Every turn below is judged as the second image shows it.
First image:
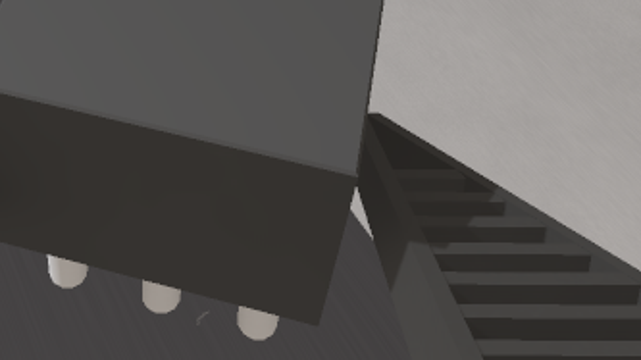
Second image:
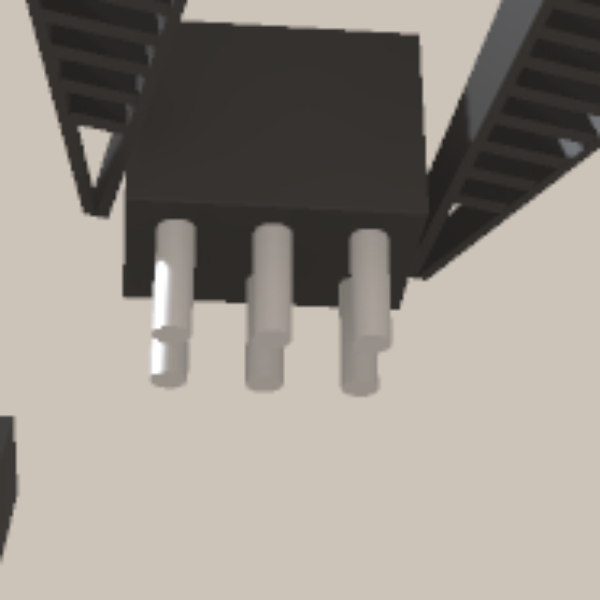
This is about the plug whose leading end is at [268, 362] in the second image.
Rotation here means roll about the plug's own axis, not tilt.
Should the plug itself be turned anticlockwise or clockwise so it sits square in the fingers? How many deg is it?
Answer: clockwise, 15.6 degrees
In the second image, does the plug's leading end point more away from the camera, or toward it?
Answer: toward
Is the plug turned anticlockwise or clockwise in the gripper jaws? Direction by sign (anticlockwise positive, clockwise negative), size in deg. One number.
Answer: 15.6
